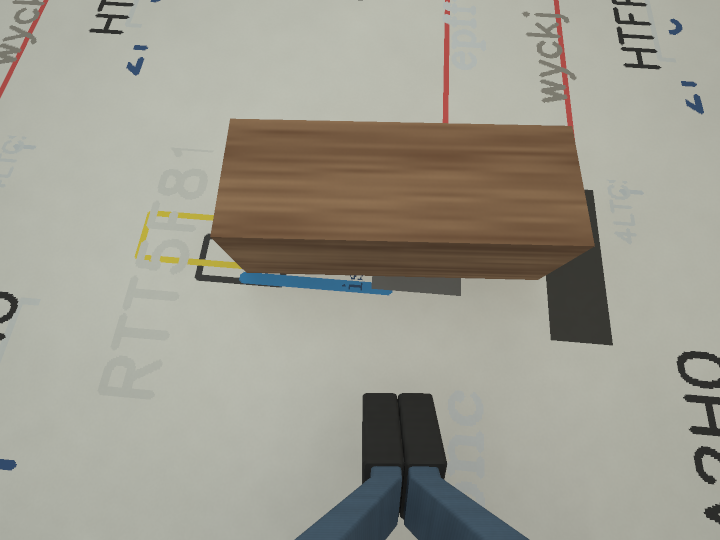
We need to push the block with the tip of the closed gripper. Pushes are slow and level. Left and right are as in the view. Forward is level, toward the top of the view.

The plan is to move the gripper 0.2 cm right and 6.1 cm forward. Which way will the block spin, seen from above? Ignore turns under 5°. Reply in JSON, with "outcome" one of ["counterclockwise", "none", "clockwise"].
{"outcome": "none"}

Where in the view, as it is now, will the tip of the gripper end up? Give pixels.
(394, 224)

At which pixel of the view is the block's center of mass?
(395, 205)
